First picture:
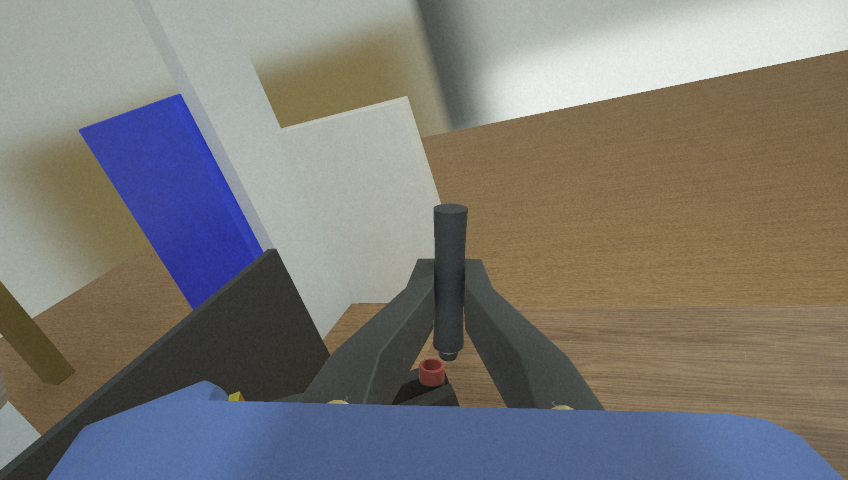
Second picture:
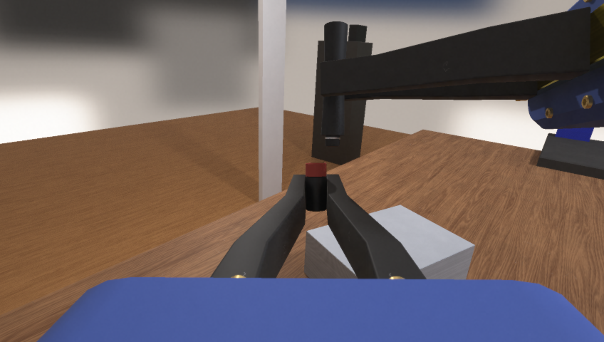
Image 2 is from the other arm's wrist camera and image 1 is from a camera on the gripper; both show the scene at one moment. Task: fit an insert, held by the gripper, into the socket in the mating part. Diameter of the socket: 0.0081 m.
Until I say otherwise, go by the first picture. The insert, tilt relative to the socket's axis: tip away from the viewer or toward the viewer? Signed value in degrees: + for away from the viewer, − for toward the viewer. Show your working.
If it were straight, the insert would be seen about 57° from end-on
It's seen about 55° from end-on
Its rear end leans 57 - 55 = 2° toward the viewer, so its tip points away from the viewer
So: 2

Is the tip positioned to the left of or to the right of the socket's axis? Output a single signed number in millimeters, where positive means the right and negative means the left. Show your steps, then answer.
Tip at (448, 356), socket at (431, 364)
Gap along the axis ≈ 8.6 mm
Pushed straight in, it lands at (448, 375)
Its miss has a component of 16.3 px to the right
Scale that way ≈ 2.43 px/mm
Offset = 16.3 / 2.43 = 6.7 mm
So: 6.7

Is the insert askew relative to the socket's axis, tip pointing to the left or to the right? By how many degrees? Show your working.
Tip at (448, 356)
50 mm back along its center line: (450, 238)
If it were straight, that would be at (449, 236)
The difference has a component of 1.0 px to the right
At about 2.77 px/mm, that's 1.0 / 2.77 = 0.4 mm
Its rear end leans asin(0.4 / 50) = 0° that way
So: 0°

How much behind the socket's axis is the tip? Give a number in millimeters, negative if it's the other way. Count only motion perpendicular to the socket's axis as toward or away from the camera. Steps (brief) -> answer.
The first picture: tip at (448, 356), socket at (431, 364)
The second picture: tip at (332, 146), socket at (315, 163)
Let g be the gap along the axis, d the offset away from the first picture's camera, and s the offset to the right in the first picture
s ≈ 6.7 mm
In the first picture it looks 3.2 mm out along the axis: 0.83 g + 0.55 d - 0.01 s = 3.2
In the second picture it looks 8.6 mm across the axis (right is positive): -0.97 d + 0.25 s = 8.6
Solving: g = 8.7 mm, d = -7.1 mm
So: -7.1

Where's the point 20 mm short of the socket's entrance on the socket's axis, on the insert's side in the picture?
(431, 322)

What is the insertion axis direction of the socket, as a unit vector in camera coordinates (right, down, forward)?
[0.01, 0.95, 0.31]

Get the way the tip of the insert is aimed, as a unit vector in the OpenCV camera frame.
[0.00, 0.94, 0.35]

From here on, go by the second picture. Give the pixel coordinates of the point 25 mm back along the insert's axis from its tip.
(333, 97)

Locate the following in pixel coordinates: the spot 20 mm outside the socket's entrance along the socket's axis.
(315, 123)

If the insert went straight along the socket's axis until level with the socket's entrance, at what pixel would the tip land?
(332, 162)

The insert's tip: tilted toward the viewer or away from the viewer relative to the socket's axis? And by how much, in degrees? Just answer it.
0°
